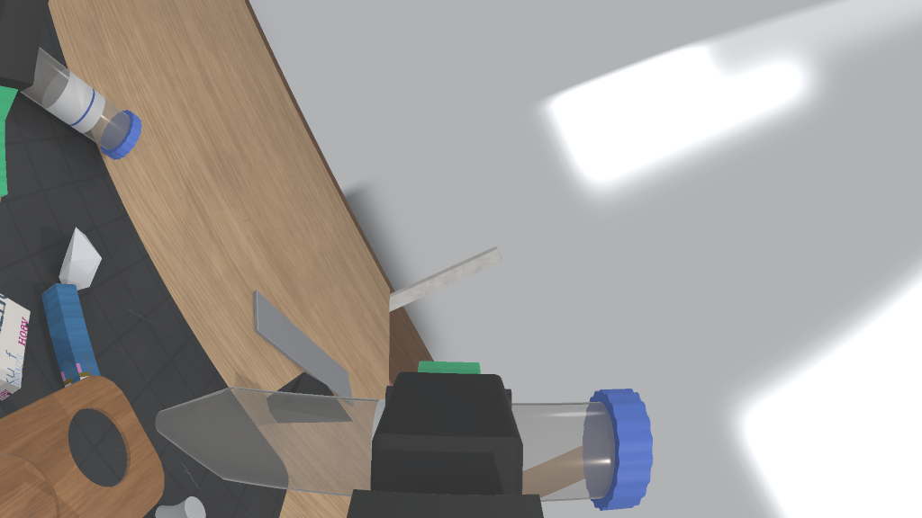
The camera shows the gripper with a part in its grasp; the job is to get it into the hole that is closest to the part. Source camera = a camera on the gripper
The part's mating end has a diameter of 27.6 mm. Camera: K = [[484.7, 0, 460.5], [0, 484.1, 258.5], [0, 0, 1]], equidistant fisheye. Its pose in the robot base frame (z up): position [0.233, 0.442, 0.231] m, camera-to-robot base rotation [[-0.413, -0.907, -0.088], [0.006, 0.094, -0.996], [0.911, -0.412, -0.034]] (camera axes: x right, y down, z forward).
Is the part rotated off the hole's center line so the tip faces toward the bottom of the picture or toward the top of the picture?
Up
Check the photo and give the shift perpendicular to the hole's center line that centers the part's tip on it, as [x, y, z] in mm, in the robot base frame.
[-0.1, -0.3, 0.0]
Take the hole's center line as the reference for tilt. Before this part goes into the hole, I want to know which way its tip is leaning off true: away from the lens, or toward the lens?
Toward the lens
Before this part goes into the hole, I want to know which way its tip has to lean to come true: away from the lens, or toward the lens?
Away from the lens
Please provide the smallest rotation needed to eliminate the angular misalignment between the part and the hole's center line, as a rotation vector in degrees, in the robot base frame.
[-1, 26, 0]
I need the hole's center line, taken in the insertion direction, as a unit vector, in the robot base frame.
[0.00, 0.00, -1.00]
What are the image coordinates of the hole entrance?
(100, 446)
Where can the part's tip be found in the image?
(161, 421)
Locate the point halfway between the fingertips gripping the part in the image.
(447, 435)
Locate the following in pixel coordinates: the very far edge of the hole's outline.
(125, 436)
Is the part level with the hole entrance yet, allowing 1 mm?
No
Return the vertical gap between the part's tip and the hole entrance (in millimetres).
34
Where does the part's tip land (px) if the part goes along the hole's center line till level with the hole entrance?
(100, 446)
